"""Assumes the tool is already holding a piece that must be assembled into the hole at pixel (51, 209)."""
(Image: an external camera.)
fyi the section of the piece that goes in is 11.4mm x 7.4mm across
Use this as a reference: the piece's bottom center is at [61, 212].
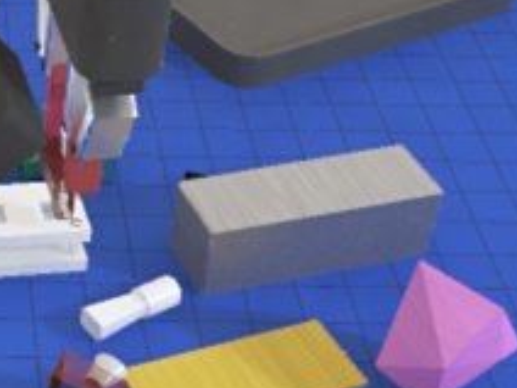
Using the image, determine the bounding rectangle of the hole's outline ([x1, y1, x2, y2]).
[39, 200, 64, 219]
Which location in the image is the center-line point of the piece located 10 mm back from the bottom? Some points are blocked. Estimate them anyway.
[64, 195]
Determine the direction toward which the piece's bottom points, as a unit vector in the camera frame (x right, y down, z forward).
[-0.06, 0.76, 0.65]
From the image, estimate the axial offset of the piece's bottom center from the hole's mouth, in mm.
7 mm
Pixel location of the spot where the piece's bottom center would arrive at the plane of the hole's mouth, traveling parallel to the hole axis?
[59, 225]
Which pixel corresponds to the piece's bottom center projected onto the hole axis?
[53, 197]
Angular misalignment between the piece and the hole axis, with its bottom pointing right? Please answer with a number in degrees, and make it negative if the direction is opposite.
-2
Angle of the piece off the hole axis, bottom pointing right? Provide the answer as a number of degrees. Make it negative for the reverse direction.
-2
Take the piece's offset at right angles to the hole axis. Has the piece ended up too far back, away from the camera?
No
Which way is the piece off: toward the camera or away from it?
Toward the camera, 11 mm.
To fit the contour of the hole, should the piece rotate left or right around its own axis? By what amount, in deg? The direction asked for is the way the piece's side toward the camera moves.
Unclear from this view: somewhere between 17° left and 19° right. I'd look again from closer, or from another side.
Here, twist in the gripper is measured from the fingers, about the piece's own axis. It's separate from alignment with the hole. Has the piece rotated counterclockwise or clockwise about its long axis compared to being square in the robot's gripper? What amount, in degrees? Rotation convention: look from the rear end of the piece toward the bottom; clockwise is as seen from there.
Hard to tell from this view: somewhere between 9° clockwise and 27° counterclockwise. A closer look or another angle would help.
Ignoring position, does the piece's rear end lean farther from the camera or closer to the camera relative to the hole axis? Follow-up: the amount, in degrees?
Hard to tell from this view: probably between 6° closer and 23° farther. A closer look or another angle would help.
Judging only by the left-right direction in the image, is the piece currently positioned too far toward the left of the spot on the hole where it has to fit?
No
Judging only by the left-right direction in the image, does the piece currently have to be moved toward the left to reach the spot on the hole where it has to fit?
Yes
